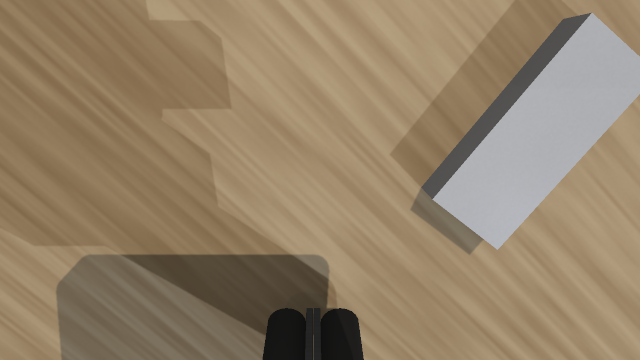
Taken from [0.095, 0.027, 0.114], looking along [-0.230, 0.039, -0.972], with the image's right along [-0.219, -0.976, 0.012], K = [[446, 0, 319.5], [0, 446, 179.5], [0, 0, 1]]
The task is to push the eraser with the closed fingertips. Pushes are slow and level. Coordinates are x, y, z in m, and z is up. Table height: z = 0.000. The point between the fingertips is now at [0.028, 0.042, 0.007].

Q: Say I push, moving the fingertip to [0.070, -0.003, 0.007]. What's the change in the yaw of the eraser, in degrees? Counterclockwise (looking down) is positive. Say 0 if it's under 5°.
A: -18
